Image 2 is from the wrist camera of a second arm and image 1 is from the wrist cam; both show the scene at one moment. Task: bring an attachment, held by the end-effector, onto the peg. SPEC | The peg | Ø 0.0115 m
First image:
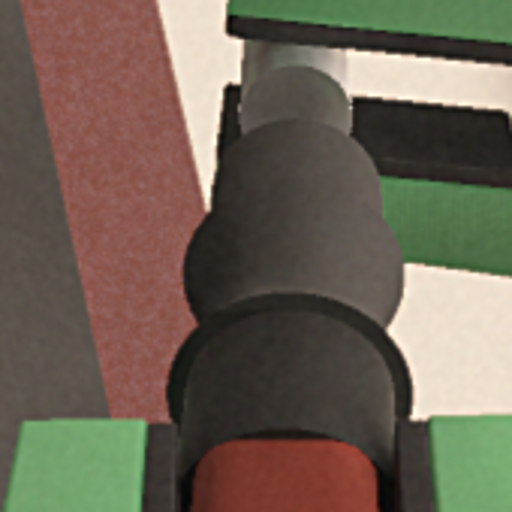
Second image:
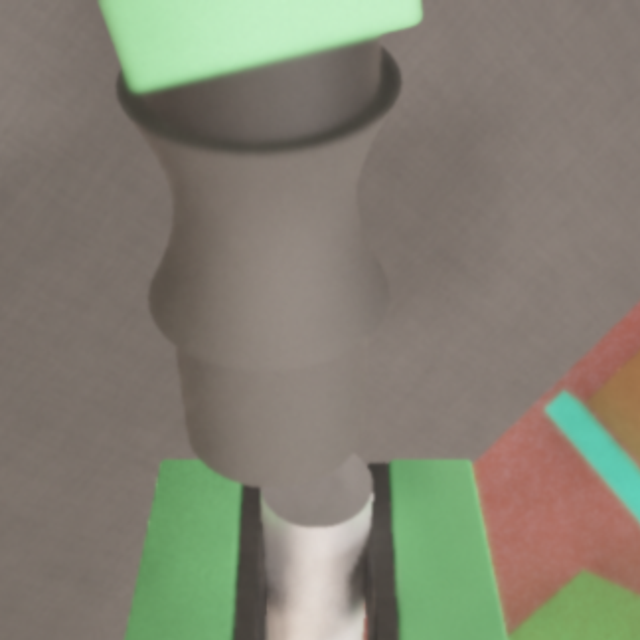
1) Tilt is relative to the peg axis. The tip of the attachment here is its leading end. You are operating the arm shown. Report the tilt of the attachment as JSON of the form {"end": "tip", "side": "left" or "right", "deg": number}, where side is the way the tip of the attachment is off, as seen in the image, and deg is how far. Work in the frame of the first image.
{"end": "tip", "side": "right", "deg": 2}
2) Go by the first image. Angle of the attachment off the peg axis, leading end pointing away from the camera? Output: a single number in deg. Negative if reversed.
0
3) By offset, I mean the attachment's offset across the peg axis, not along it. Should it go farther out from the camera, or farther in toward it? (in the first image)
Farther in toward the camera, 4 mm.
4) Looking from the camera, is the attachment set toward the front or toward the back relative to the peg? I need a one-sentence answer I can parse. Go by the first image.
It is set toward the back.
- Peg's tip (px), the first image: (296, 118)
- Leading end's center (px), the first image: (296, 196)
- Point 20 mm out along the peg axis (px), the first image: (299, 213)
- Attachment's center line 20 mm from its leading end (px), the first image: (292, 304)
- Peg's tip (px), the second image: (316, 483)
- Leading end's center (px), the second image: (275, 423)
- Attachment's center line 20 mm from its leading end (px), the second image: (267, 248)
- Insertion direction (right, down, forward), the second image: [0.00, 0.65, 0.76]
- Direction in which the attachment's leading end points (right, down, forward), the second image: [0.00, 0.67, 0.74]
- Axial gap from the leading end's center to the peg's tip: 9 mm
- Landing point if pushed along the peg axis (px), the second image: (277, 485)
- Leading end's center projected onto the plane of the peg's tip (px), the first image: (295, 154)
